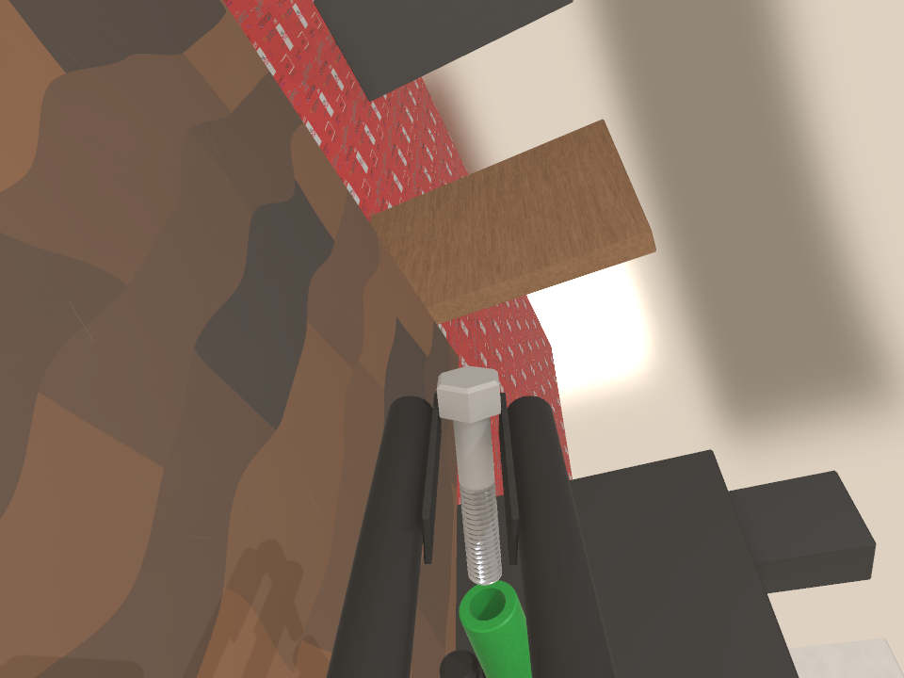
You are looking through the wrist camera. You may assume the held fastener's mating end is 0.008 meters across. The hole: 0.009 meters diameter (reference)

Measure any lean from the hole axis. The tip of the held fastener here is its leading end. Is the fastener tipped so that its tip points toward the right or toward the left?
Its tip points toward the left.
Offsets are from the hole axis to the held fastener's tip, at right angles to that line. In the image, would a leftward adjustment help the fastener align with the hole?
Yes
